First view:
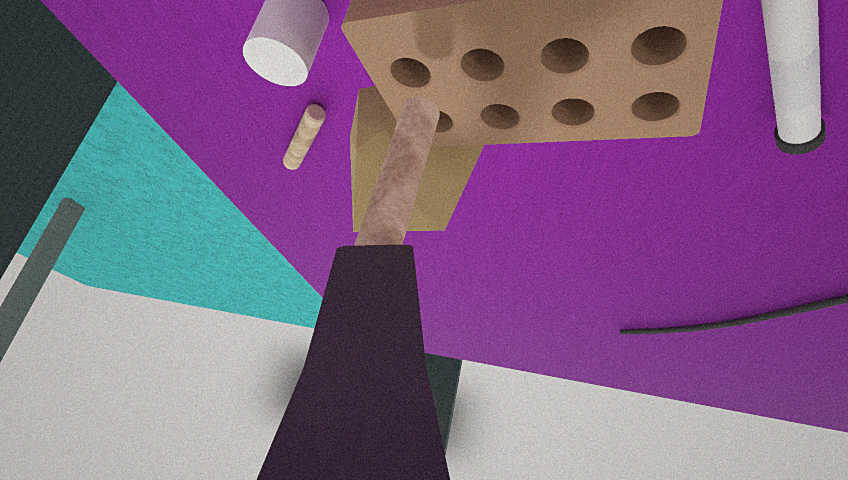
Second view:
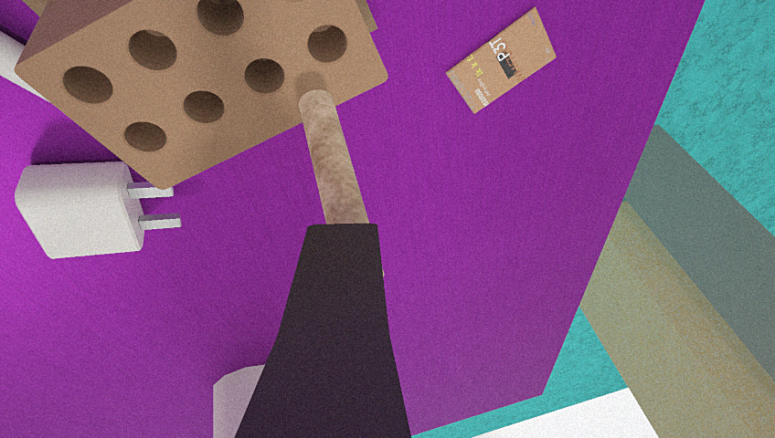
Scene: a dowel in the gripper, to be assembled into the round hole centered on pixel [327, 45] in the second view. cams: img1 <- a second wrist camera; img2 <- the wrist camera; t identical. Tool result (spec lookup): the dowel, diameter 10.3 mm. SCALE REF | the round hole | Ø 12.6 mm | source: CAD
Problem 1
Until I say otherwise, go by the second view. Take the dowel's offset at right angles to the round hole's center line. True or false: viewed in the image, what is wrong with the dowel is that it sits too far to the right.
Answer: False

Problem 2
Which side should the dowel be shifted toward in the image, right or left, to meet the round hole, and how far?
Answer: Right, 8.5 mm

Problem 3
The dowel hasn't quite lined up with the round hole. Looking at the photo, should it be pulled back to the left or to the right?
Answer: It should be pulled back to the right.

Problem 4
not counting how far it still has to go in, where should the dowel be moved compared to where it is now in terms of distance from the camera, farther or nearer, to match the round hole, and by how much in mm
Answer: nearer, 6.3 mm

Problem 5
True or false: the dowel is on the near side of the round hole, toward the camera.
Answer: False

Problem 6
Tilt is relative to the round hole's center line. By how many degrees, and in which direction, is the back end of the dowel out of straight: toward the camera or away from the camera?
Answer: 7.9°, away from the camera

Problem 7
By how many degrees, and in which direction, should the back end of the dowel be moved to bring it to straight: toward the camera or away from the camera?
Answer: 7.9°, toward the camera
